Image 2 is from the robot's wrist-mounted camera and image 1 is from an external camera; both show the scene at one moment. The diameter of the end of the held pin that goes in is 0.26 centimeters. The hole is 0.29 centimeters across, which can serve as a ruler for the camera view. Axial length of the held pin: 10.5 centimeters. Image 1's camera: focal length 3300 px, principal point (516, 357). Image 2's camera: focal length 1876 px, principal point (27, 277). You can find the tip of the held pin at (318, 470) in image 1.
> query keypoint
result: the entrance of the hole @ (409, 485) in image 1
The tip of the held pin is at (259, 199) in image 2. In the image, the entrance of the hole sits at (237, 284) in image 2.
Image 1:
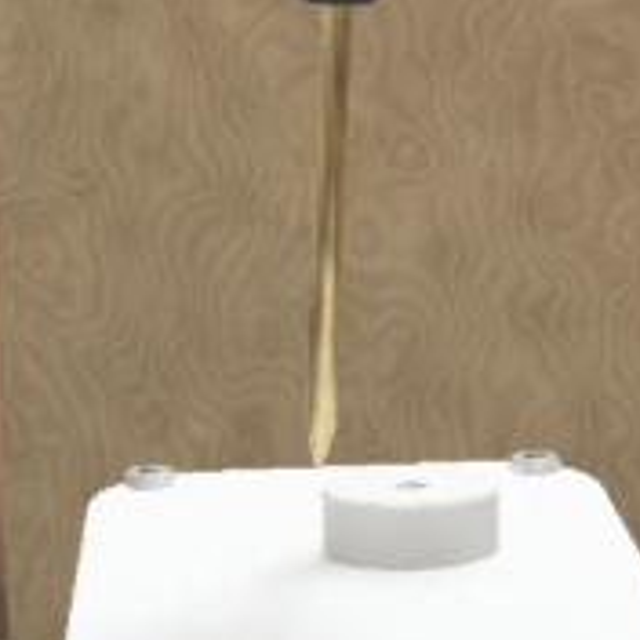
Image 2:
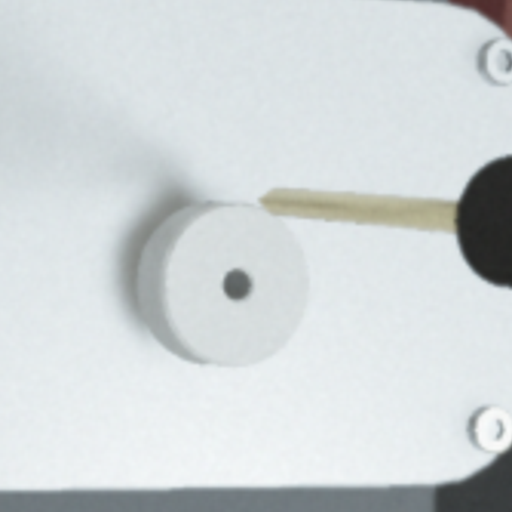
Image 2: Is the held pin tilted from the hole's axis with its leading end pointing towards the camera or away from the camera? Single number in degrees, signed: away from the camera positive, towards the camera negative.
2
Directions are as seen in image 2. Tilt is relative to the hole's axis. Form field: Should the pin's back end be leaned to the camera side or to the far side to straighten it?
The back end should be leaned 2° to the far side.
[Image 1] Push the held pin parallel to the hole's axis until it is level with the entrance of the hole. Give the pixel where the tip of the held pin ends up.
(318, 485)
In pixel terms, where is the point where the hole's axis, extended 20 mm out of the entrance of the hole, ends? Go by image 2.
(348, 287)
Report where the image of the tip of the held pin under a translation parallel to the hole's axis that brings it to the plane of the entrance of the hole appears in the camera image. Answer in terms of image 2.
(252, 200)
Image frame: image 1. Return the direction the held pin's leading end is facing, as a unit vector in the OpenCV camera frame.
[-0.05, 0.98, 0.20]
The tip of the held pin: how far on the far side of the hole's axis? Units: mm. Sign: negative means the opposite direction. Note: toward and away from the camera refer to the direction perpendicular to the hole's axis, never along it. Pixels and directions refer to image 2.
2
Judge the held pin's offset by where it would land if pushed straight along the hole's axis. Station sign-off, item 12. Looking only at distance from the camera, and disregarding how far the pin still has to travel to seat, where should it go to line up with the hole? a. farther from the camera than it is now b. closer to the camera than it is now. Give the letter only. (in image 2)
b
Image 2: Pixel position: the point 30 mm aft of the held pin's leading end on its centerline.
(426, 214)
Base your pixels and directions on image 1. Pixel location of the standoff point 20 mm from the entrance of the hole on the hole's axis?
(404, 252)
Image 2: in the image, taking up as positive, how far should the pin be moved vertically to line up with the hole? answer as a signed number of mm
-8 mm
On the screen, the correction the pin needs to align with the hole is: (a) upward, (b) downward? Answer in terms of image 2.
(b) downward
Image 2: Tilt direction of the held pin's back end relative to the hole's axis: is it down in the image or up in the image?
down
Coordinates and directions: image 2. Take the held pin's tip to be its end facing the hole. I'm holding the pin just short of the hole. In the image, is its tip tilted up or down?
Up
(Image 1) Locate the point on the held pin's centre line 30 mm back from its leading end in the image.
(333, 121)
